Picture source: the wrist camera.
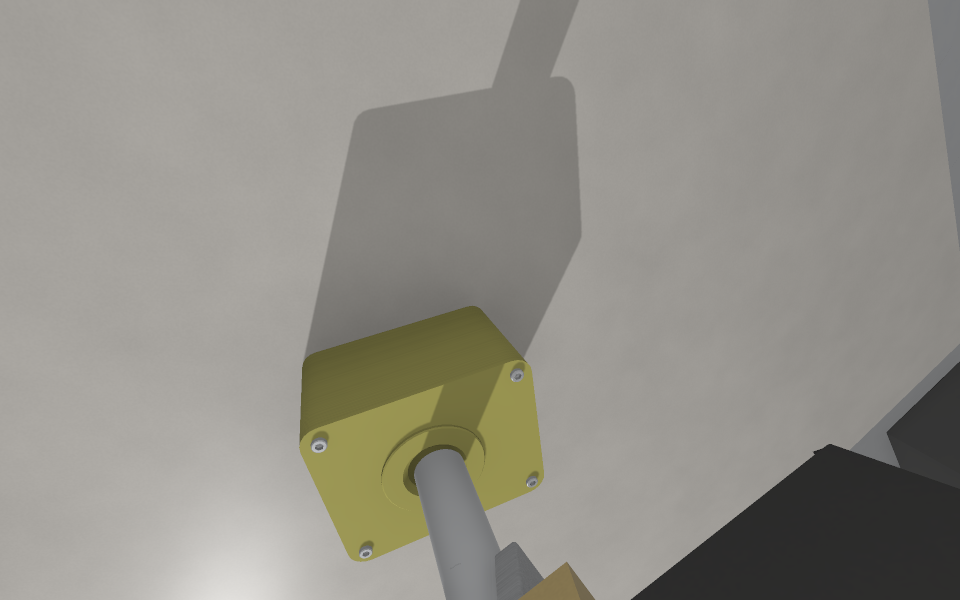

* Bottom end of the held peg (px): (439, 469)
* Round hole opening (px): (435, 471)
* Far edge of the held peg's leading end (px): (445, 486)
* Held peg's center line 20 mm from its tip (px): (456, 520)
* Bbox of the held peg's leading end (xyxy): [414, 449, 463, 489]
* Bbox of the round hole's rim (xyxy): [409, 449, 461, 492]
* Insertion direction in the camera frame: [-0.34, -0.38, 0.86]
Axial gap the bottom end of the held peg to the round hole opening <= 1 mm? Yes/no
Yes
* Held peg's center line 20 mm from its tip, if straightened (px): (457, 519)
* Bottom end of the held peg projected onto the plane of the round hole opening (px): (439, 468)
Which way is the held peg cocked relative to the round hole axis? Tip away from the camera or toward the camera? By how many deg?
0°
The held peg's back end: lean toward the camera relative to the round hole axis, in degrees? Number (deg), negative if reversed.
0
